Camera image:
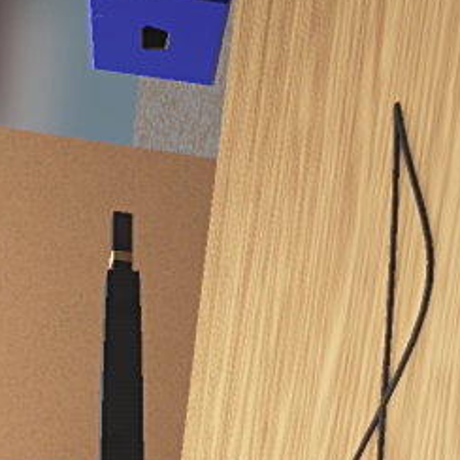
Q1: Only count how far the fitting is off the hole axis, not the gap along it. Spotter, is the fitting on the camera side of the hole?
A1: No

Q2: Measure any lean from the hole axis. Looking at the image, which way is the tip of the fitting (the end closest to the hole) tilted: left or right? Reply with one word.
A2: left

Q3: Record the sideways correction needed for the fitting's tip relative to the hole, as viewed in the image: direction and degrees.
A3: Right, 8°
